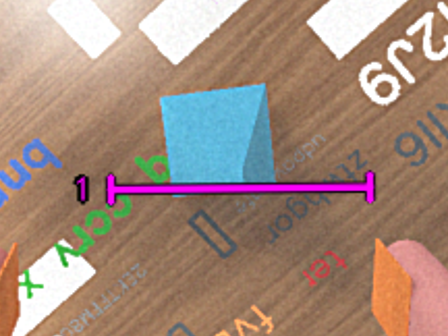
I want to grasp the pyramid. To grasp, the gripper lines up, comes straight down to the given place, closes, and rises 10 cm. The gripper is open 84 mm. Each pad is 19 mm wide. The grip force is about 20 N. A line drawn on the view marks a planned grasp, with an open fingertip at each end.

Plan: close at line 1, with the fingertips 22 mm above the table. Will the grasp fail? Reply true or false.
false
